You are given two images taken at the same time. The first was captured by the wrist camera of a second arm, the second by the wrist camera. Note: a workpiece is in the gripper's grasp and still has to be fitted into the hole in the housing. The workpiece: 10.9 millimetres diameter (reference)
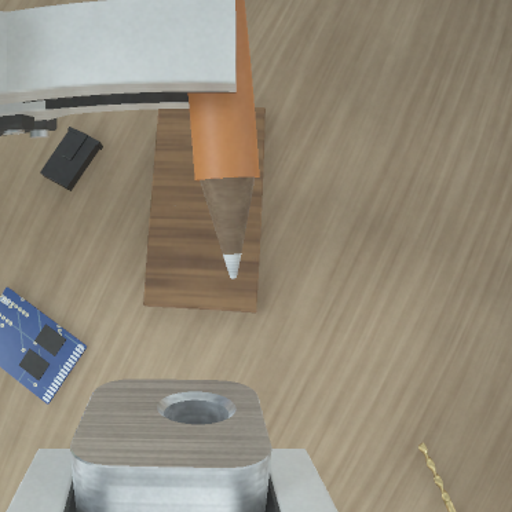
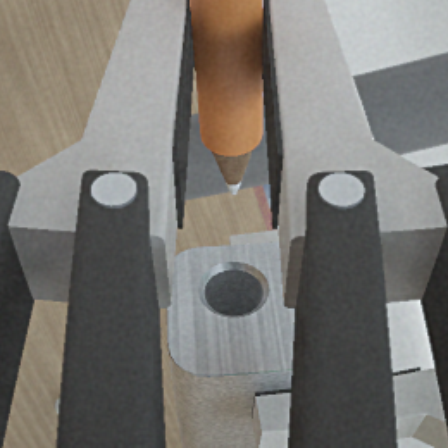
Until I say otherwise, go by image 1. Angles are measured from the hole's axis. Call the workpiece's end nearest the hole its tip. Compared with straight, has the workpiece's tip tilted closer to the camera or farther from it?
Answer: Closer to the camera.
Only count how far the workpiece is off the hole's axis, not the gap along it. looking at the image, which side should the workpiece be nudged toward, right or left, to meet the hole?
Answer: left
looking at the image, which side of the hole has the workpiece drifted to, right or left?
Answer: right
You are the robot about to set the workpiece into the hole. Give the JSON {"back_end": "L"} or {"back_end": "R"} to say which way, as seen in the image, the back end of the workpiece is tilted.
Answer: {"back_end": "L"}
